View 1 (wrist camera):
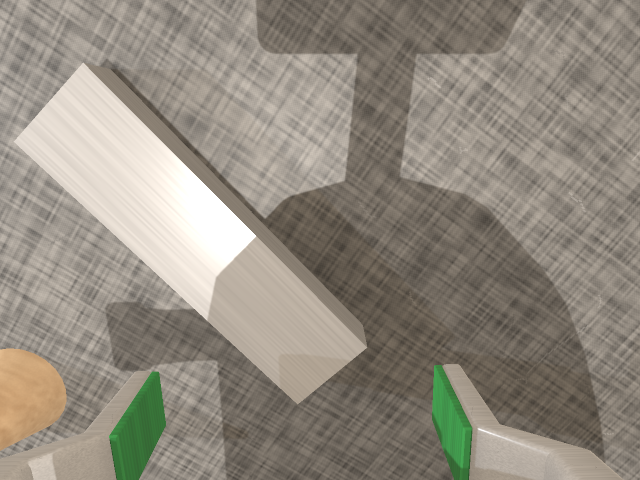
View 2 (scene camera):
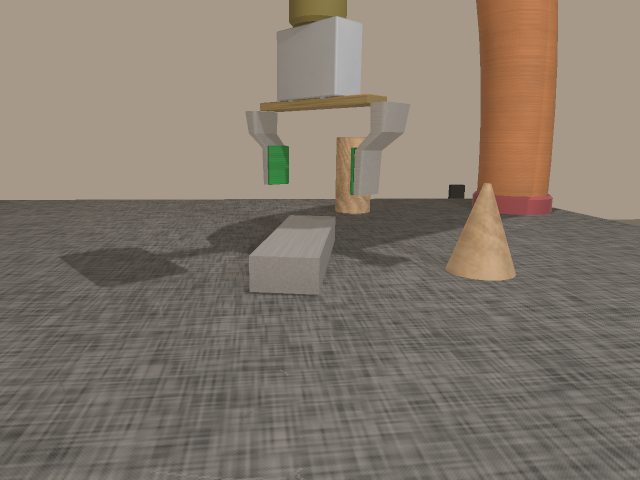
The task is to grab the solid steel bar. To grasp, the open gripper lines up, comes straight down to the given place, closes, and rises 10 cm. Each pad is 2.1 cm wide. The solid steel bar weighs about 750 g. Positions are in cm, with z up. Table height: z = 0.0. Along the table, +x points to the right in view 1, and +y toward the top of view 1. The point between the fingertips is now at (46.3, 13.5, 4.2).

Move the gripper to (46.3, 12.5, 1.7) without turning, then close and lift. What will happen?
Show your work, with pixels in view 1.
Open fingertips: (189, 381) and (416, 376)
Their height above the table: 1.7 cm
Way in: clear.
The fingers overlap it by 0.3 cm from their tips.
They meet a corner or a slope.
That's too steep for friction to hold.
Answer: It slips out as the fingers close.

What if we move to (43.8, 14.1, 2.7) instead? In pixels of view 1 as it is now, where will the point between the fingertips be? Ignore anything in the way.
(229, 356)

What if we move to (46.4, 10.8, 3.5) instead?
(302, 448)

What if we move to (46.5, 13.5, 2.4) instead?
(305, 365)

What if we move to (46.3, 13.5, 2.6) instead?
(299, 368)

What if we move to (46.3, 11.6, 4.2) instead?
(298, 444)
